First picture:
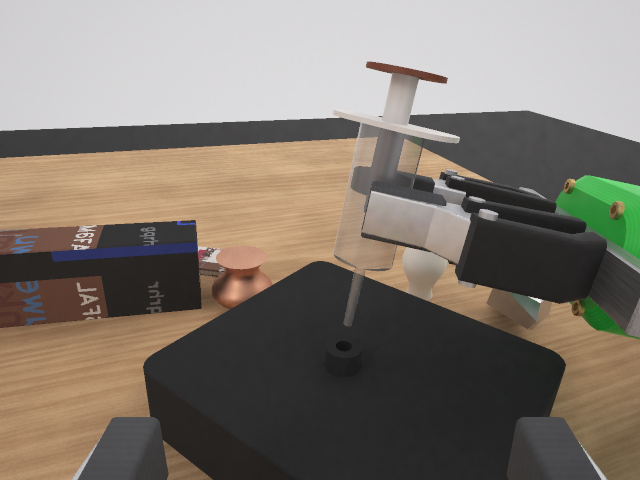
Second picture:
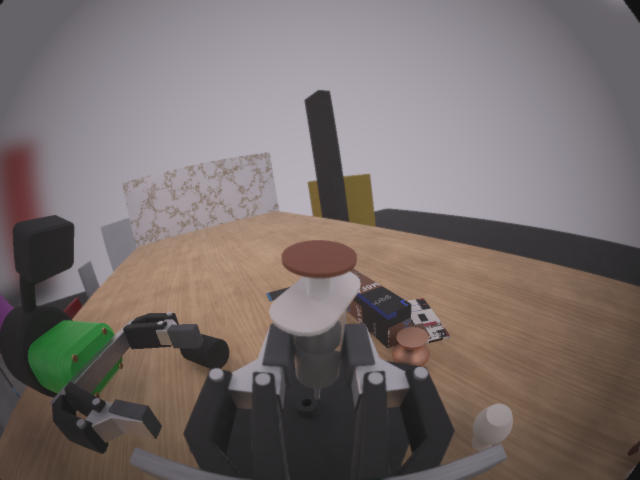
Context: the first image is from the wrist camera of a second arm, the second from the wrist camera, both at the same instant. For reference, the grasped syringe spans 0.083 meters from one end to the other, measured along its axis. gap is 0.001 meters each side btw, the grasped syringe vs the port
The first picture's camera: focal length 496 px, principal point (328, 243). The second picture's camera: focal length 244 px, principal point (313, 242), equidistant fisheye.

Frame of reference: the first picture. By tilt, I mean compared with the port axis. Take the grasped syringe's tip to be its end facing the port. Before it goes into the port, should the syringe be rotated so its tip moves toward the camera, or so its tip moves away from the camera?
It should be rotated so its tip moves away from the camera.
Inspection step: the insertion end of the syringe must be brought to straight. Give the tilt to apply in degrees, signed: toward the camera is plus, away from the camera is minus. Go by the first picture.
-8.3°
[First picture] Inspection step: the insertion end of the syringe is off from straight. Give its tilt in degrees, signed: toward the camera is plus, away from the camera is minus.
8.3°
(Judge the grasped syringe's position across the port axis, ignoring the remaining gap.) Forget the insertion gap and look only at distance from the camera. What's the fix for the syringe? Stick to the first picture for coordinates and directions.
Move it toward the camera.
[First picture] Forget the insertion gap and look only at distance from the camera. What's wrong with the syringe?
Too far from the camera.
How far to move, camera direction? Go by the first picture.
6.2 mm toward the camera.
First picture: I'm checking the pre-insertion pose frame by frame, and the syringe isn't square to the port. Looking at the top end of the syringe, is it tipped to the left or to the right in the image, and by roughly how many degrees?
To the right, about 7.7°
